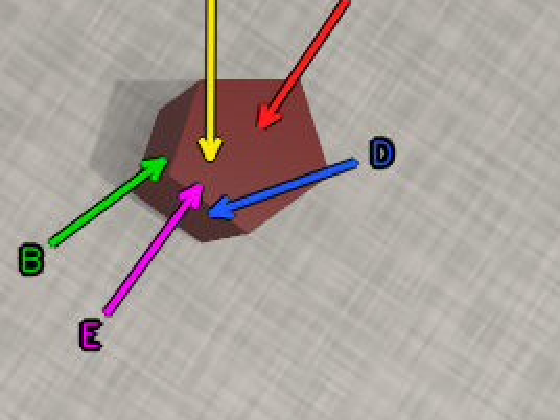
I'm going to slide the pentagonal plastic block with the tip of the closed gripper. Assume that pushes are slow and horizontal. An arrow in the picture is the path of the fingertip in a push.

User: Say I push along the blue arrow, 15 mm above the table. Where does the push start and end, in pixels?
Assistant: From [354, 162] to [212, 213]

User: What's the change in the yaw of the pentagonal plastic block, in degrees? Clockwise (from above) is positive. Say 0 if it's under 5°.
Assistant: 60
